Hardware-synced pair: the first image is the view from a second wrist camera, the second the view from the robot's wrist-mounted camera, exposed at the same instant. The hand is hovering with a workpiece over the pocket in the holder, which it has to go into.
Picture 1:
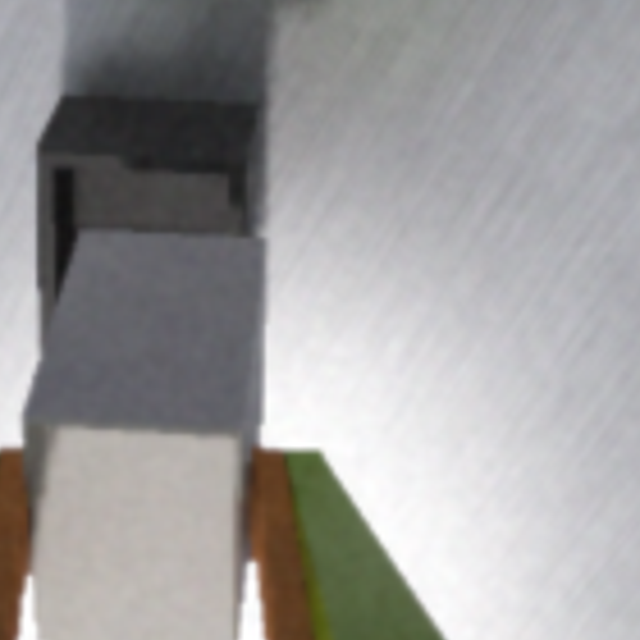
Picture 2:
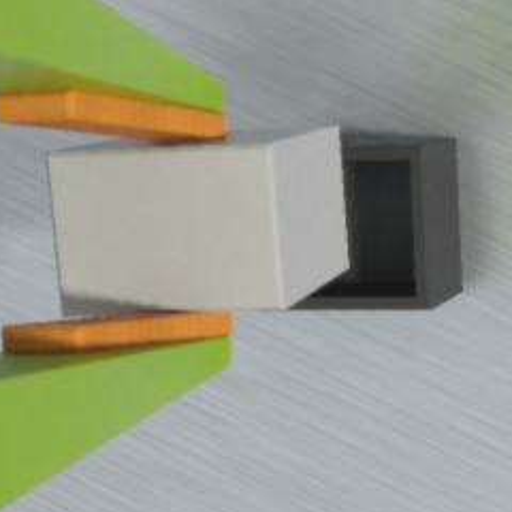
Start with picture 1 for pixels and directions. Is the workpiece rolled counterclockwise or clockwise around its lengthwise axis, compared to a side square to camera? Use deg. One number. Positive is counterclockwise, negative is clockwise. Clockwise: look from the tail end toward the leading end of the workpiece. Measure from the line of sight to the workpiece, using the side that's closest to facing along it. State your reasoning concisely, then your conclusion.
Across its leading end, its midline runs from [91, 335] to [260, 345]
Square to the camera, that would run from [92, 323] to [259, 358]
So it's rolled about 10° counterclockwise
=> 10

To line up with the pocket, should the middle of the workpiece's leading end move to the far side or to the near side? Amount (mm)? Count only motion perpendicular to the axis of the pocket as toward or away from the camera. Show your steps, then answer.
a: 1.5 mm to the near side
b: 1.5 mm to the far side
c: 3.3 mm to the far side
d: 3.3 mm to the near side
Picture 1: leading end at [175, 340], pocket at [139, 279]
Picture 2: leading end at [248, 200], pocket at [323, 229]
Let g be the gap along the axis, d the offset away from picture 1's camera, and s the offset to the right in picture 1
s ≈ 4.4 mm
In picture 1 it looks 4.1 mm out along the axis: 0.43 g + 0.9 d - 0.03 s = 4.1
In picture 2 it looks 6.4 mm out along the axis: 0.34 g - 0.82 d - 0.45 s = 6.4
Solving: g = 16.7 mm, d = -3.3 mm
=> c

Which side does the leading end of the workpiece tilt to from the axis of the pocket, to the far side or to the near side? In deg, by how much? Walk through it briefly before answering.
Leading end at [175, 340]
20 mm back along its center line: [145, 483]
If it were straight, that would be at [148, 462]
The difference has a component of 22.0 px to the far side
At about 11.56 px/mm, that's 22.0 / 11.56 = 1.9 mm
Its tail end leans asin(1.9 / 20) = 5° that way, so its leading end points to the near side
=> Near side, 5 degrees
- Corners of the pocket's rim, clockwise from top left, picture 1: [53, 166], [228, 175], [221, 387], [55, 376]
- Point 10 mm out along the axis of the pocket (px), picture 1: [125, 326]
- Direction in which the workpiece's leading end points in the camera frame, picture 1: [0.15, -0.50, 0.85]
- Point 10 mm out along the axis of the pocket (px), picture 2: [293, 239]
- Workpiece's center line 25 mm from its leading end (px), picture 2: [172, 228]
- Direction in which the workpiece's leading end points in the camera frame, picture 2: [0.07, -0.17, 0.98]
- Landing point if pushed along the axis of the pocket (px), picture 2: [301, 187]
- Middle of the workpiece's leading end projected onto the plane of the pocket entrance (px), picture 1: [193, 259]

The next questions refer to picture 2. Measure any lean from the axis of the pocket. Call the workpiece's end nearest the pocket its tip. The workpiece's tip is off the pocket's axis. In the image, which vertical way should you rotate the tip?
Down

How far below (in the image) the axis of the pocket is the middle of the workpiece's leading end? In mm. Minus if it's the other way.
-5.4

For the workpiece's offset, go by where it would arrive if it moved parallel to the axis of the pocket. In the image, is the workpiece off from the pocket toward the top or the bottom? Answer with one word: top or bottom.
top

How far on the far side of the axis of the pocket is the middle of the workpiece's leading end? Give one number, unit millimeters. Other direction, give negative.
1.0

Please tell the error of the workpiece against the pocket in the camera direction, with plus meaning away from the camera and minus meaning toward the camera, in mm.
+1.0 mm
